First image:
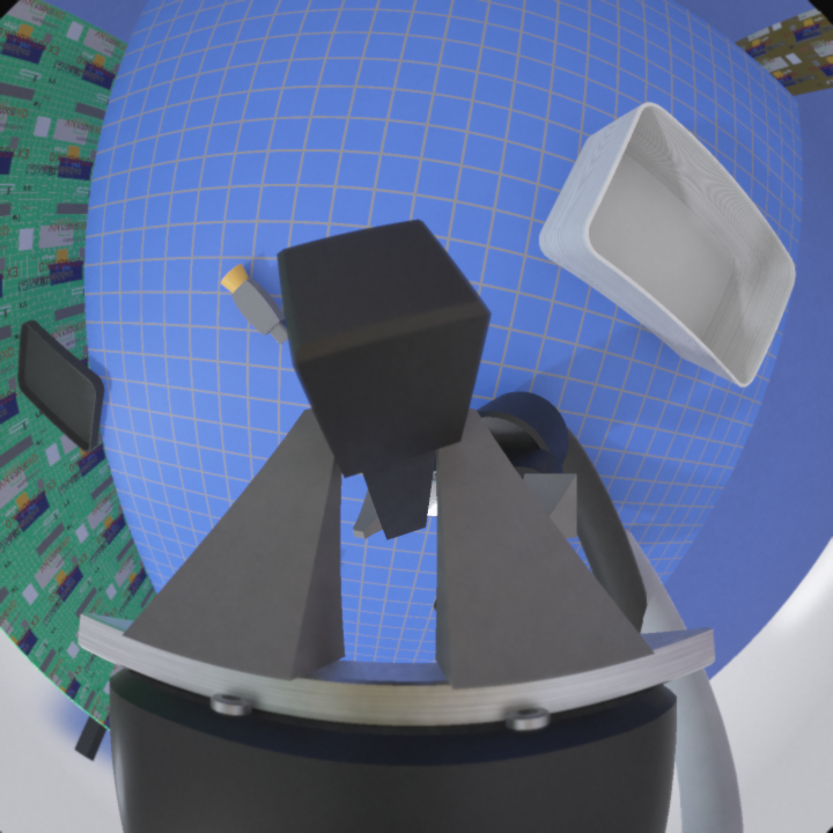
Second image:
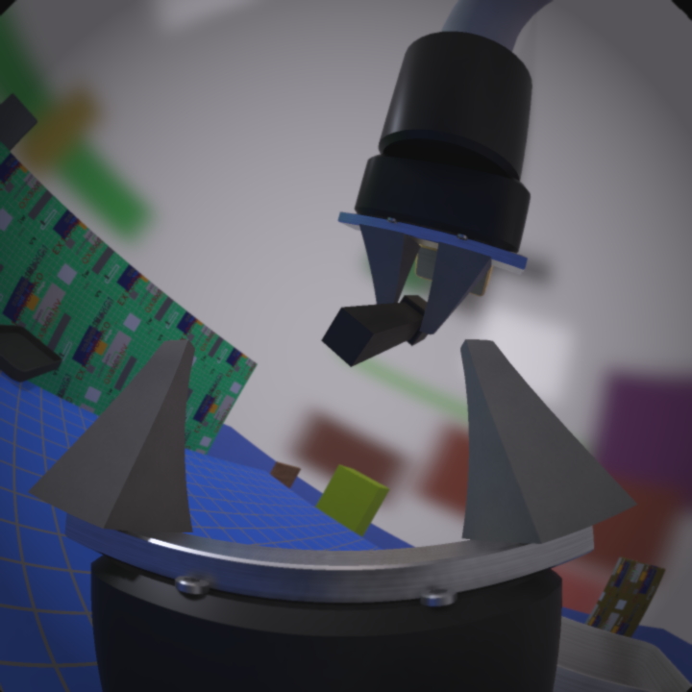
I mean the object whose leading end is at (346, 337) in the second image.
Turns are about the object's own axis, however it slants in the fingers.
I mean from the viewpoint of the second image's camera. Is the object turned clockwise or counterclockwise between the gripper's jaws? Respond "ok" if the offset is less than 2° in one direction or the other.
clockwise

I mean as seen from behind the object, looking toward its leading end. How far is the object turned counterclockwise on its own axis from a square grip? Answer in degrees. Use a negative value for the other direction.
19

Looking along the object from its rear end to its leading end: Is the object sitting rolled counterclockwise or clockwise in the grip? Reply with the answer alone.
counterclockwise

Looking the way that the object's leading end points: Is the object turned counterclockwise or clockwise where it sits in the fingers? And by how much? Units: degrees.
19° counterclockwise

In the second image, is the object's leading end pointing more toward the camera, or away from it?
toward
